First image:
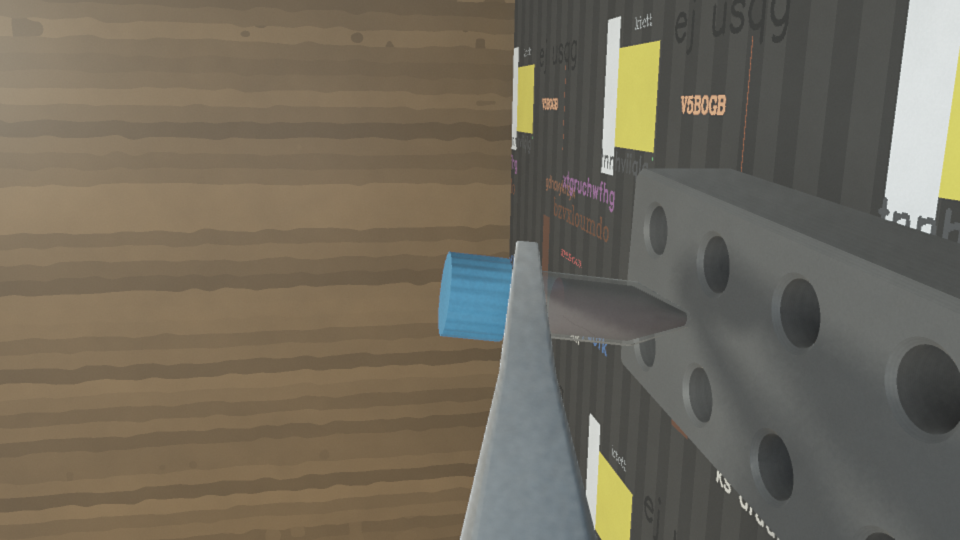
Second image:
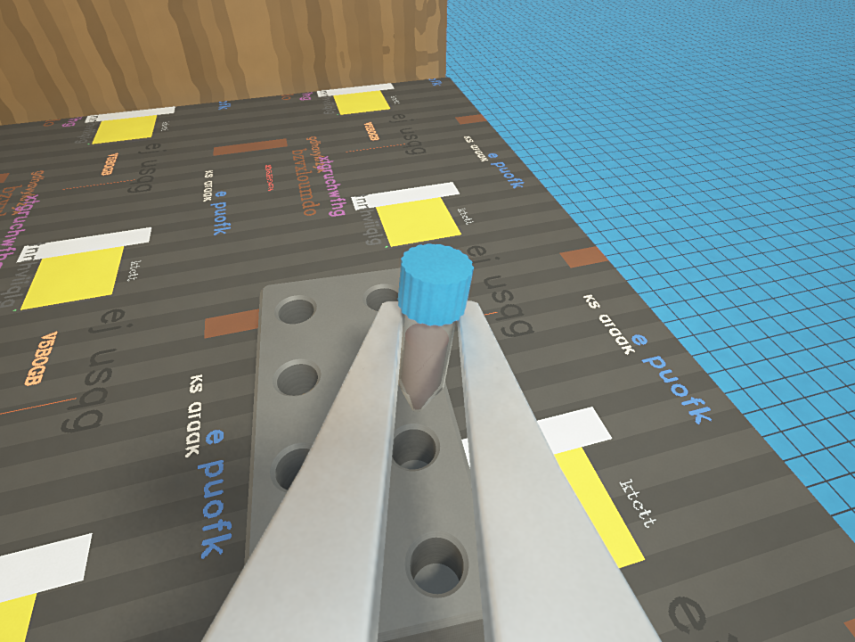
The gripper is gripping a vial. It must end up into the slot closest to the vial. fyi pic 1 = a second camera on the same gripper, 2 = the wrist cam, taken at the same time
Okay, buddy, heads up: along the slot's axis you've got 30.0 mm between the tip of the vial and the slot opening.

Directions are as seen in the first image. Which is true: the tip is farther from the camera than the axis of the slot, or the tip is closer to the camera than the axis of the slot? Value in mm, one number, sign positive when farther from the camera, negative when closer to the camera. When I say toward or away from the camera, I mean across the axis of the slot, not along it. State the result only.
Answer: -4.3

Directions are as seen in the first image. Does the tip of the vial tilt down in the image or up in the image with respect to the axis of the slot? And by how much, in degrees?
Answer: 8° down

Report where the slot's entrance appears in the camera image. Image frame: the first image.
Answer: (794, 313)

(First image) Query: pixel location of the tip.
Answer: (687, 319)

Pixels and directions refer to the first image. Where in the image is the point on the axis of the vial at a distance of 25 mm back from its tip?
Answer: (583, 308)

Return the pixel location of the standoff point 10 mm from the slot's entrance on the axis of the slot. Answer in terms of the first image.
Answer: (756, 315)

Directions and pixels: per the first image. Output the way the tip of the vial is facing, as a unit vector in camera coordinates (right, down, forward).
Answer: [0.98, 0.11, 0.16]

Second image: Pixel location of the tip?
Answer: (417, 407)

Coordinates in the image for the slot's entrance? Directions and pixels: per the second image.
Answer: (413, 446)

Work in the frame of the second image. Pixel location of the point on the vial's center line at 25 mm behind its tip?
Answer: (424, 352)

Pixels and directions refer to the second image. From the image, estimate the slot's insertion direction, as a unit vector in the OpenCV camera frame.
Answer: [0.01, 0.71, 0.71]

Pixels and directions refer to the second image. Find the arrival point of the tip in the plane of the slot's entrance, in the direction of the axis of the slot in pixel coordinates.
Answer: (418, 455)

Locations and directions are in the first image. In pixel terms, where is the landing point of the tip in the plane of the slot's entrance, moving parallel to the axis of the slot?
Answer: (805, 314)

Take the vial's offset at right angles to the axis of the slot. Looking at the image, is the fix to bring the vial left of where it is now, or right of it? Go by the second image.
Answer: The fix is to bring it left.

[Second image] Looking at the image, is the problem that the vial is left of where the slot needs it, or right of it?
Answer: It's right of it.

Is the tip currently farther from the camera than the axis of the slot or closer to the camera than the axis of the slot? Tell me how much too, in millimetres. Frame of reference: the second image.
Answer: 3.9 mm closer

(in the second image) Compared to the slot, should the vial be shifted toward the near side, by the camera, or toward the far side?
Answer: Toward the far side, 3.9 mm.
